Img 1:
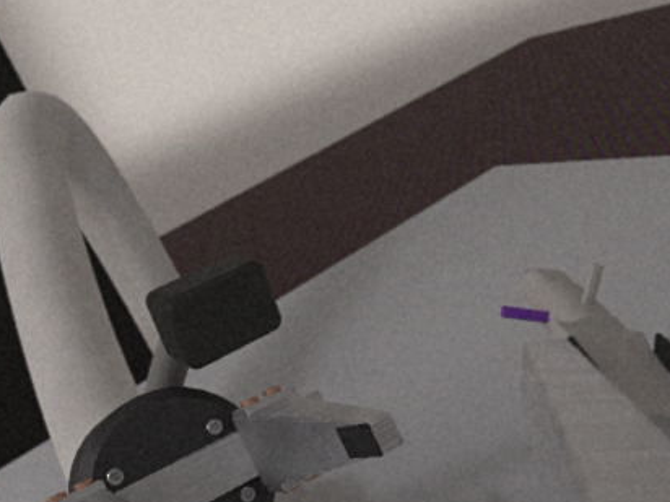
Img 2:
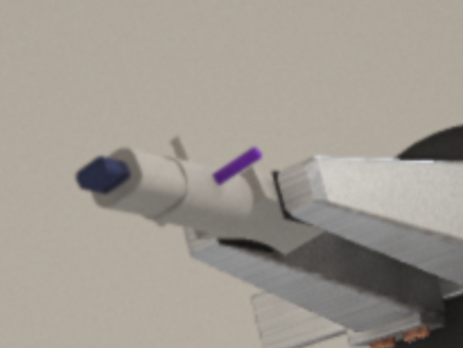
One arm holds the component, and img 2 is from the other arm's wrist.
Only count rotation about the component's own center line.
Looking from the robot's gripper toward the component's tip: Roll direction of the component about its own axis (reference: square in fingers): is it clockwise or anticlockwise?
Clockwise
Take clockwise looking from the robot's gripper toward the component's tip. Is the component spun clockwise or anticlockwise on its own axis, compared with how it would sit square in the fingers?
Clockwise
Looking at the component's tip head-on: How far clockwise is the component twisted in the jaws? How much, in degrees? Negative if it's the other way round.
-10
